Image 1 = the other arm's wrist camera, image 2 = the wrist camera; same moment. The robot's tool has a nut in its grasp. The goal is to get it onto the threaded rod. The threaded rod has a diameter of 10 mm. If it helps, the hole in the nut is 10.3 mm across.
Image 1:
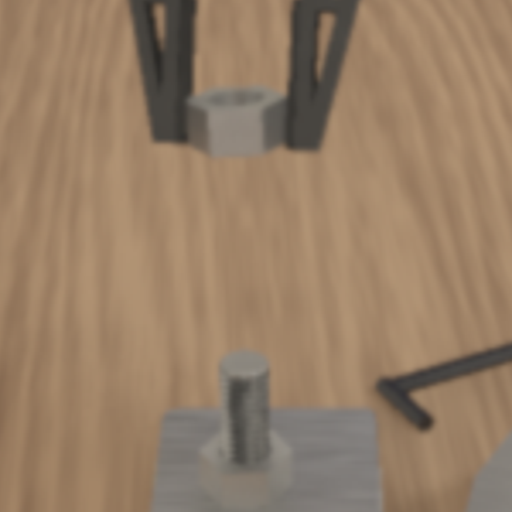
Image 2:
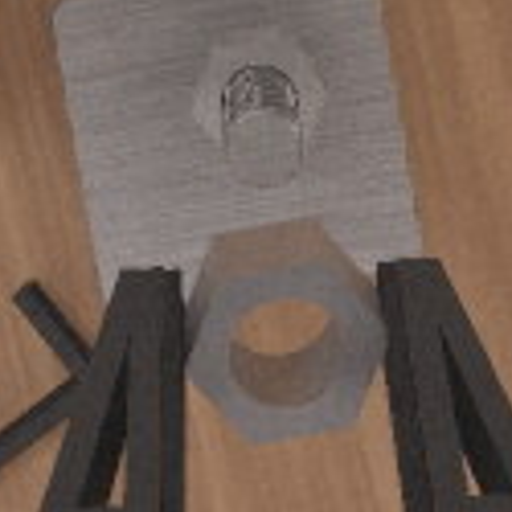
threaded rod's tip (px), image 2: (263, 150)
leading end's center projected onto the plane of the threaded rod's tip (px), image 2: (263, 149)
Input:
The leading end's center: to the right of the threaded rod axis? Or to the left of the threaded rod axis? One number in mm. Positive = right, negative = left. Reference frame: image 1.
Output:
0.0
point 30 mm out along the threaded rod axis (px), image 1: (241, 222)
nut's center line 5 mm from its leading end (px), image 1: (237, 117)
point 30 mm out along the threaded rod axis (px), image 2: (271, 241)
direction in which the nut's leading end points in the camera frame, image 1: [0.03, 0.93, 0.38]
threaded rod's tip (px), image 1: (243, 362)
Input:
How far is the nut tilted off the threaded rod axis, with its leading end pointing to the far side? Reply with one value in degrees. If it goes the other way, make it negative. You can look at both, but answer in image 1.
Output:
-7
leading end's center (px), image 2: (277, 303)
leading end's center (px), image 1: (239, 144)
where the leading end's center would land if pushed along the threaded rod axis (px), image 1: (243, 362)
